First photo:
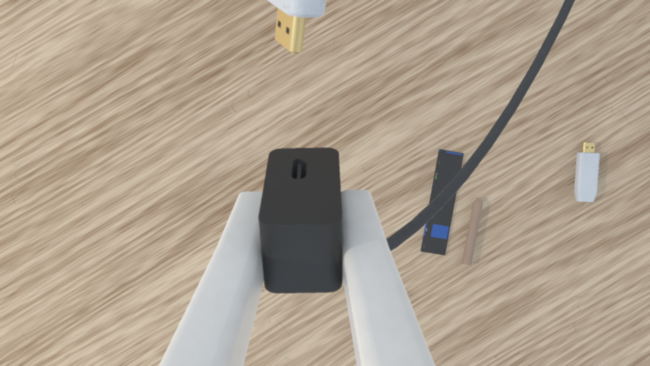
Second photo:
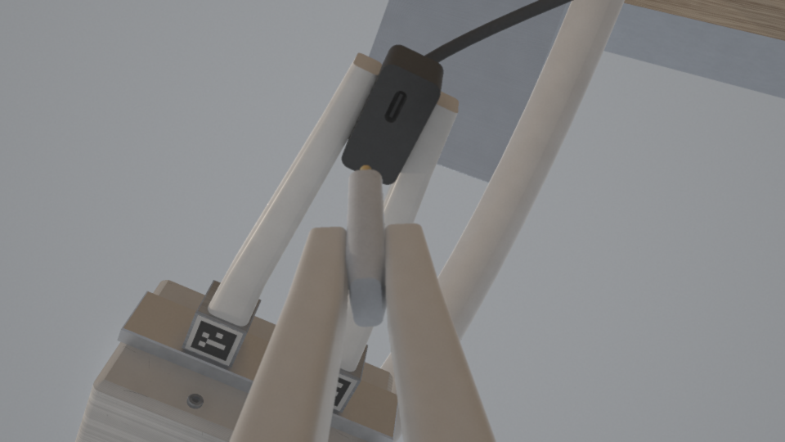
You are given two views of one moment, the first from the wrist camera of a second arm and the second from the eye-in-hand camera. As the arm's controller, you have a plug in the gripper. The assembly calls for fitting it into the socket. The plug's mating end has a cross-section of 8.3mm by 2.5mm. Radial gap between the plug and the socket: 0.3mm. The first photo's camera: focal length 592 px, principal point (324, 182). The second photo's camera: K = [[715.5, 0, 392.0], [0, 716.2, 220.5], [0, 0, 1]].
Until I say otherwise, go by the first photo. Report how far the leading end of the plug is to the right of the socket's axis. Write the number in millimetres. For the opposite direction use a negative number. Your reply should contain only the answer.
-1.0
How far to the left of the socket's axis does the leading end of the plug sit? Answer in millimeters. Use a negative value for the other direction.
1.0
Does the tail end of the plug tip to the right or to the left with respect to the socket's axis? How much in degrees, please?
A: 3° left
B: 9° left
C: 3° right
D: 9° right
D
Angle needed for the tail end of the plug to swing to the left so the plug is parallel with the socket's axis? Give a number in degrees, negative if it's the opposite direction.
9
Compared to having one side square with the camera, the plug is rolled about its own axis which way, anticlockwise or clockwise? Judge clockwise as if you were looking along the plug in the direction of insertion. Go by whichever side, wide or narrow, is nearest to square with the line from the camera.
Anticlockwise
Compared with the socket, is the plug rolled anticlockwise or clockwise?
Anticlockwise
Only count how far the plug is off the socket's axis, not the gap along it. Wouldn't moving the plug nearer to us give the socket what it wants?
No
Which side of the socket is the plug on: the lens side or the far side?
the lens side
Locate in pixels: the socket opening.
(299, 168)
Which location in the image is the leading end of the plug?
(288, 45)
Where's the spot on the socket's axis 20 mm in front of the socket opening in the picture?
(295, 78)
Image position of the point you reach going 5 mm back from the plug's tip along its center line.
(291, 17)
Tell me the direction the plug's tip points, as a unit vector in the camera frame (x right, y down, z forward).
[-0.13, 0.86, 0.50]
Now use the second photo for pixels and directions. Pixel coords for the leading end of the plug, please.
(366, 181)
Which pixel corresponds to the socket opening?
(395, 107)
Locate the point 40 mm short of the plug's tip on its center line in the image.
(367, 301)
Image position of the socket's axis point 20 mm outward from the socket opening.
(386, 140)
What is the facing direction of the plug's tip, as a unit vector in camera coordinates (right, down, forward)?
[-0.03, -0.56, 0.83]
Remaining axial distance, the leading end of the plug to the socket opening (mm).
28.5 mm
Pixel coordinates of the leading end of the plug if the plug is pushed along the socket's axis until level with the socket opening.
(382, 128)
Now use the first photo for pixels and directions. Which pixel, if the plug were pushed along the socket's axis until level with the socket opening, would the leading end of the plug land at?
(295, 184)
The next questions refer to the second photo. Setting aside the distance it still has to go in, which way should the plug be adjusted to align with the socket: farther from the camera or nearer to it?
Nearer
